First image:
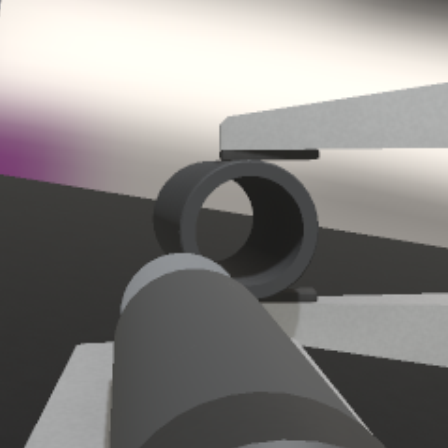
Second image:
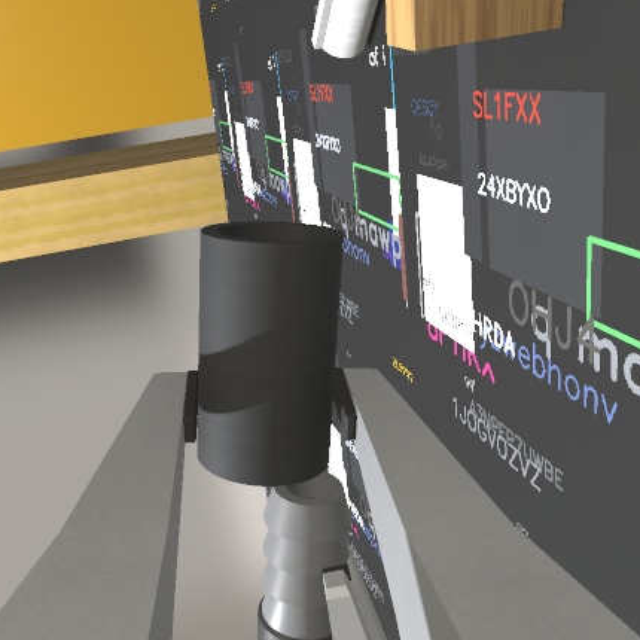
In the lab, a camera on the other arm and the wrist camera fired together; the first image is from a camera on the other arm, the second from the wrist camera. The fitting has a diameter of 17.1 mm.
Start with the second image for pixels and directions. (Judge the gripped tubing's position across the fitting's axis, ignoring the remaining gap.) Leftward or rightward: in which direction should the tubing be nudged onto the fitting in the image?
Rightward
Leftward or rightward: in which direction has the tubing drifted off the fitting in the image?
Leftward
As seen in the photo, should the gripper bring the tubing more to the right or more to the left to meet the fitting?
It should bring it more to the right.
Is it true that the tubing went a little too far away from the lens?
No
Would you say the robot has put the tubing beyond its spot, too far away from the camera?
No
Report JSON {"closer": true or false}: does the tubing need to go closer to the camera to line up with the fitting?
{"closer": false}
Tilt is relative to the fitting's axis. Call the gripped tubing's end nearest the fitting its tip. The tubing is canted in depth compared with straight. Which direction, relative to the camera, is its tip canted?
Toward the camera
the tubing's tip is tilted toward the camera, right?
yes
